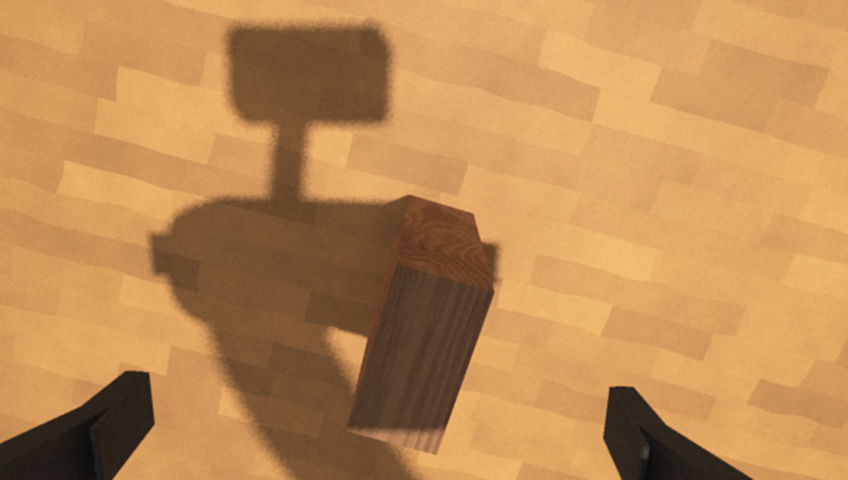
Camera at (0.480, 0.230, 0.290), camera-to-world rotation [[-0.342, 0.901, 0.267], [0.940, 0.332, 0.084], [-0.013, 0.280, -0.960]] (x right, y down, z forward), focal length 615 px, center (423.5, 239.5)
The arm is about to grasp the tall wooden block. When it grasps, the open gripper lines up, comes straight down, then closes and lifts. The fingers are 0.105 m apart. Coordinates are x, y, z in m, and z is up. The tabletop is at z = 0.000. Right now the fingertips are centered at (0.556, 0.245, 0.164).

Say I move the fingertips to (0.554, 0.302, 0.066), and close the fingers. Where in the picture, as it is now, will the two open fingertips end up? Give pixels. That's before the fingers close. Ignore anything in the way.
(404, 307) and (673, 315)

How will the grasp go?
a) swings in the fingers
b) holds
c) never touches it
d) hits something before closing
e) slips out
d
